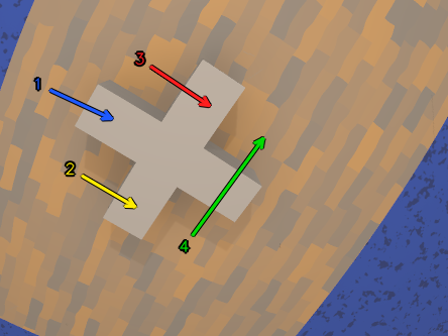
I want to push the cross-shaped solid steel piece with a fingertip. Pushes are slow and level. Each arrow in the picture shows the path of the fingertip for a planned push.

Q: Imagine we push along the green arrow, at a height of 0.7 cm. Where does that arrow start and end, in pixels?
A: From [192, 234] to [263, 138]

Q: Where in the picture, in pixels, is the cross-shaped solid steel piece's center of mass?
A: [170, 148]

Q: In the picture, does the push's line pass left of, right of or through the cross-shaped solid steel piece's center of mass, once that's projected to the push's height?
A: Right of it

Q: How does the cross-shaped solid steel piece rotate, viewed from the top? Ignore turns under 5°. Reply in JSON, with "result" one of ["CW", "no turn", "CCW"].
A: {"result": "CCW"}
